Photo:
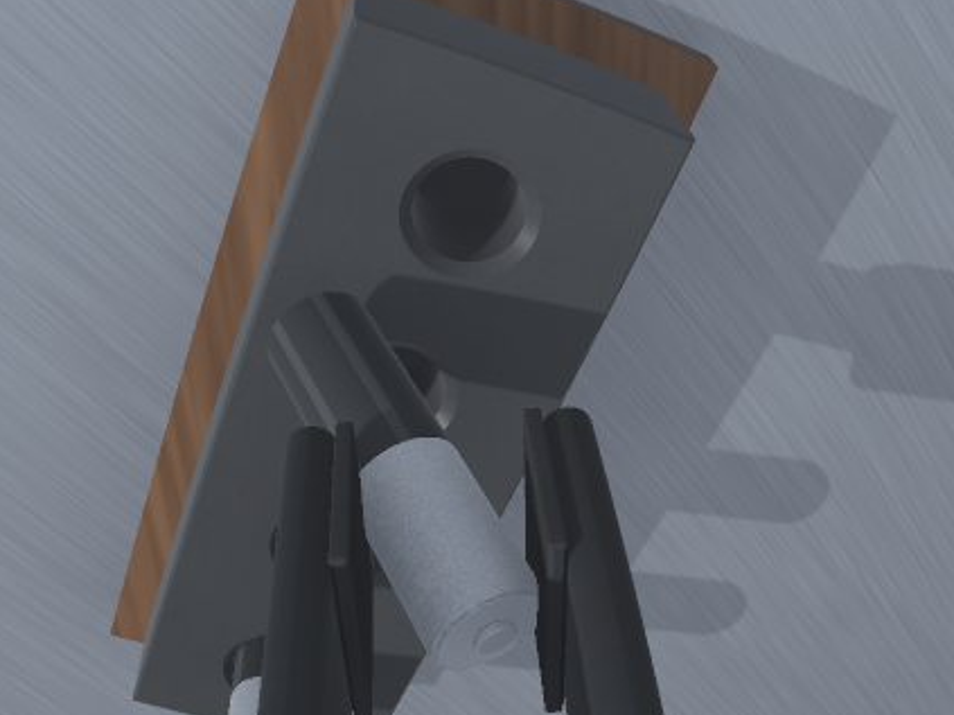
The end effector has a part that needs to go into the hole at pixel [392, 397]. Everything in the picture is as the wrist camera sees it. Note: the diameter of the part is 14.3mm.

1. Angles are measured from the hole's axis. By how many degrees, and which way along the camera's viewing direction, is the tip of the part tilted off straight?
14° toward the camera
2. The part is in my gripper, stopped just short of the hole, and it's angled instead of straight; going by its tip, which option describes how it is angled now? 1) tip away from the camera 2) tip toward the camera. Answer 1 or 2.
2
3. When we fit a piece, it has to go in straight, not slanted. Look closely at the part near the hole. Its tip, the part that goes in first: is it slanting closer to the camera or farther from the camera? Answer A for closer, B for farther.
A
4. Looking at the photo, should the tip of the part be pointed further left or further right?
It should be pointed further right.
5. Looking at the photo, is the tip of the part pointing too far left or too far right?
It's pointing too far left.
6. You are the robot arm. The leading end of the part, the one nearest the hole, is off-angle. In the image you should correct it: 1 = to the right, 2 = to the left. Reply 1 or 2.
1
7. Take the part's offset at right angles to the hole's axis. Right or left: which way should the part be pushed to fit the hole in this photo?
It should be pushed to the right.
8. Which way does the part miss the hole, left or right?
left
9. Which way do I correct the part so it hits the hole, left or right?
right
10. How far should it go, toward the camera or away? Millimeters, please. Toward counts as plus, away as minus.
-13.1 mm
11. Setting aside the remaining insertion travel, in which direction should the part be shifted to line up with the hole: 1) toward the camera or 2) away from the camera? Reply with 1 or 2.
2
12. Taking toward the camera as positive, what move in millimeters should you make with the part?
-13.1 mm
